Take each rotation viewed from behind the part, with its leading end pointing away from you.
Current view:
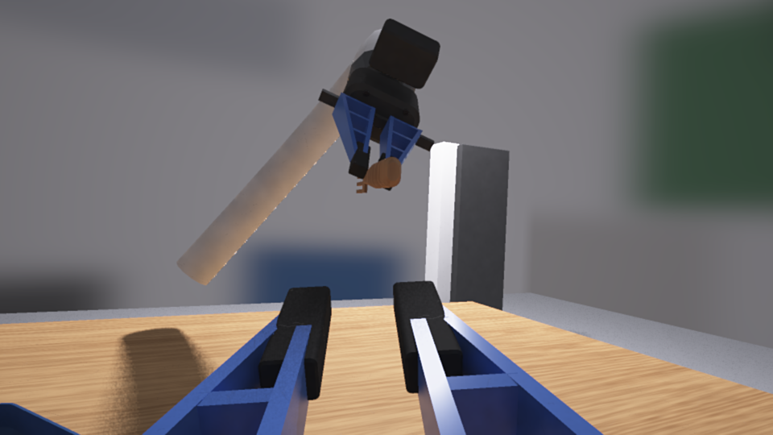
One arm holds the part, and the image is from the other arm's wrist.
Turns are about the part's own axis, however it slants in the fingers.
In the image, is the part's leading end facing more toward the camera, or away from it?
Toward
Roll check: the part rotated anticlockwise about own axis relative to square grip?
No
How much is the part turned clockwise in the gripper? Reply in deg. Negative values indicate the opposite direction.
19
